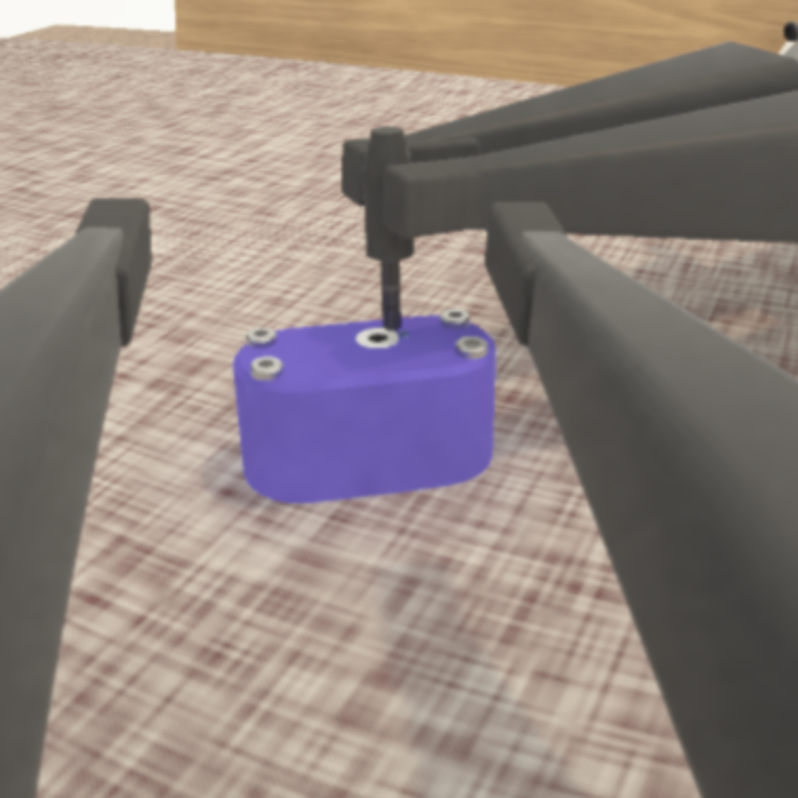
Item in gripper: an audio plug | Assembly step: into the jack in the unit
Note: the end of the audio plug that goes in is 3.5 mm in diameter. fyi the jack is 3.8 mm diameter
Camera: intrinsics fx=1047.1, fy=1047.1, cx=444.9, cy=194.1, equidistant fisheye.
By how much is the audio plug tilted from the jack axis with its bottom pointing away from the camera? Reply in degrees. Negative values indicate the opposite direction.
-4
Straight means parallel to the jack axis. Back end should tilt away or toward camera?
toward
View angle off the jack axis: 63 deg
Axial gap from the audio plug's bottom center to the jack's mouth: 1.0 mm
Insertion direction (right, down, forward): [0.00, 0.94, 0.33]
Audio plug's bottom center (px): (392, 329)
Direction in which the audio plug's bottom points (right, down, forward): [0.01, 0.96, 0.28]
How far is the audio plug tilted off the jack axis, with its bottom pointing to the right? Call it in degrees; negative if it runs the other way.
0
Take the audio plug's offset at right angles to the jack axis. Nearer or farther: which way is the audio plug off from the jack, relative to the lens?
Farther
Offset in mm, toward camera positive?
-1.4 mm
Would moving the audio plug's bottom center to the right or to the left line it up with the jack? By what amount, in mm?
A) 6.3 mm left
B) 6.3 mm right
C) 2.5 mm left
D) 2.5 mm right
C
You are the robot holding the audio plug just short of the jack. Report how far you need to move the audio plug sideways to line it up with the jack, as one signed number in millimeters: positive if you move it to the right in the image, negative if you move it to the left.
-2.5 mm
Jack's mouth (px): (377, 338)
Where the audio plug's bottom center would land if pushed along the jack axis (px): (392, 334)
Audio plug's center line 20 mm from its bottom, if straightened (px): (390, 222)
